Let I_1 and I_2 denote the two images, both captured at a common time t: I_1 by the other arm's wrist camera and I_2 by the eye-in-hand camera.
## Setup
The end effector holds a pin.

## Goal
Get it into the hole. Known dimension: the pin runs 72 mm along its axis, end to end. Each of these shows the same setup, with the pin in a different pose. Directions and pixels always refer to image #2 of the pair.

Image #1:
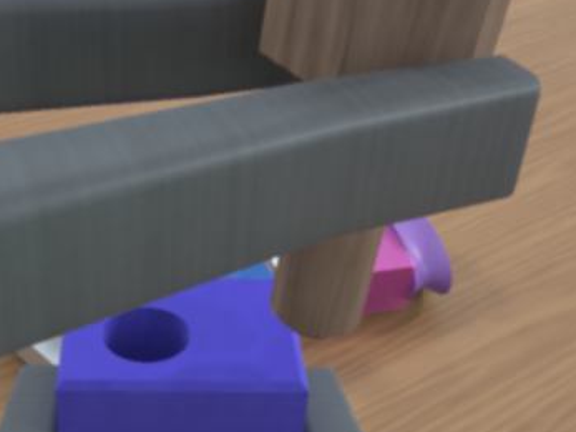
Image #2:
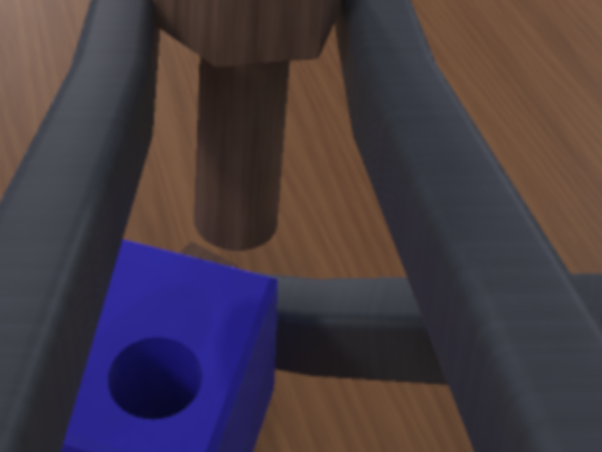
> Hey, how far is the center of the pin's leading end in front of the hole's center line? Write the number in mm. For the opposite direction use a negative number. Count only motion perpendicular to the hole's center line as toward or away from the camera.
-22.1
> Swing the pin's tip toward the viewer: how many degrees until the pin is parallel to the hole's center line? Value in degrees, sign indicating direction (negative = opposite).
-3.9
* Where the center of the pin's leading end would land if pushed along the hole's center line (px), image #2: (235, 260)

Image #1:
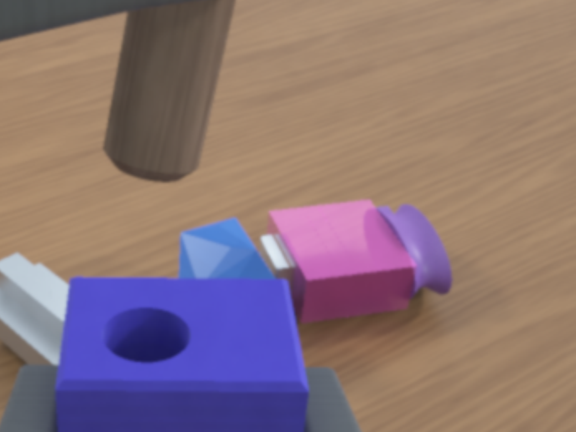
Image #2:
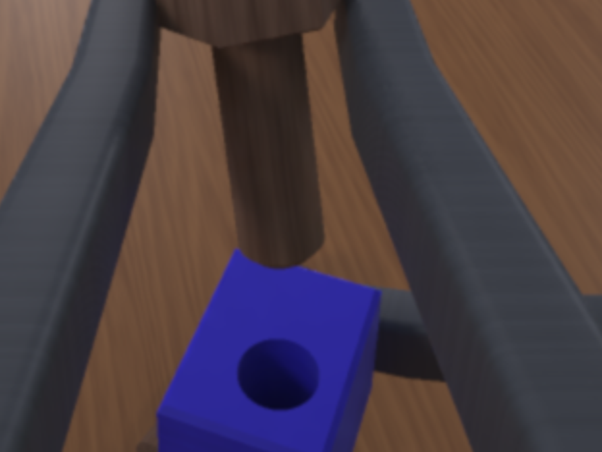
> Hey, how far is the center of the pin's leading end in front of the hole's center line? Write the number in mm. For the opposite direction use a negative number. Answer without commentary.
-0.1
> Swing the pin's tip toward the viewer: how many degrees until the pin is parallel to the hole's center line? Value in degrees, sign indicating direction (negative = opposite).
-13.5
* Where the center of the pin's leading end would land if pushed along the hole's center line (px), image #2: (278, 373)

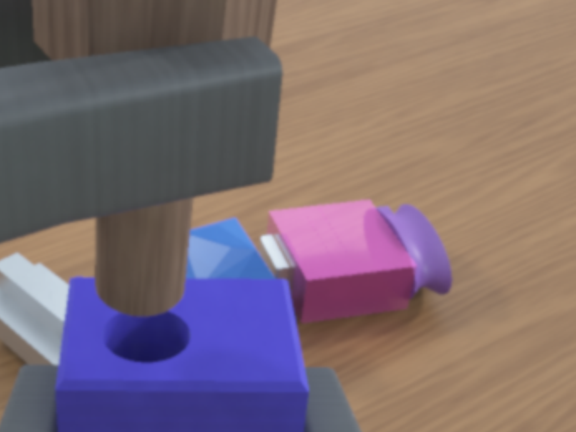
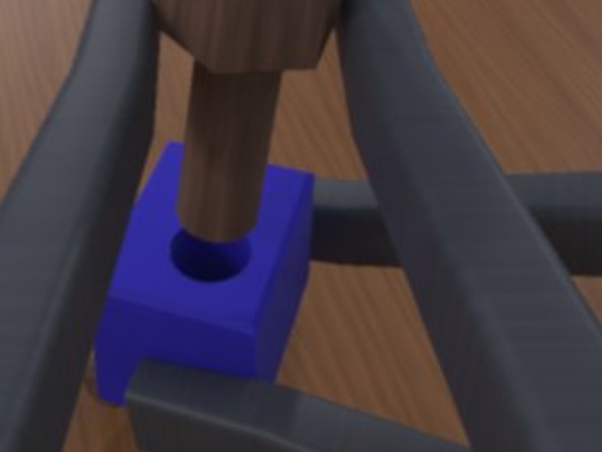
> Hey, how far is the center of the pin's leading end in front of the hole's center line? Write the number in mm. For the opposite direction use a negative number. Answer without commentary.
+1.5
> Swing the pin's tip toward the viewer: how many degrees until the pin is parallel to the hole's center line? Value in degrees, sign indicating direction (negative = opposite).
-0.2
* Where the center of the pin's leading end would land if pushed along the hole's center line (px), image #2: (215, 256)

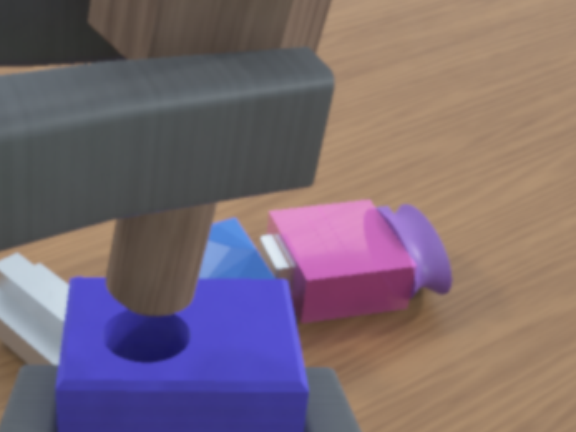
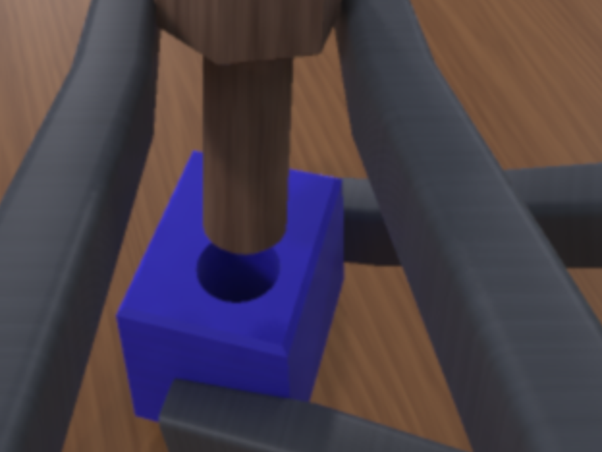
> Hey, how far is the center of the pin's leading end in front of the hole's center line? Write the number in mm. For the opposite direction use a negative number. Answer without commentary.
+0.4
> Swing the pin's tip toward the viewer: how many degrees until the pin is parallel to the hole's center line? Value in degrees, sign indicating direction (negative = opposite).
-8.0
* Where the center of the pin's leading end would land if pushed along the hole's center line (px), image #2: (247, 268)
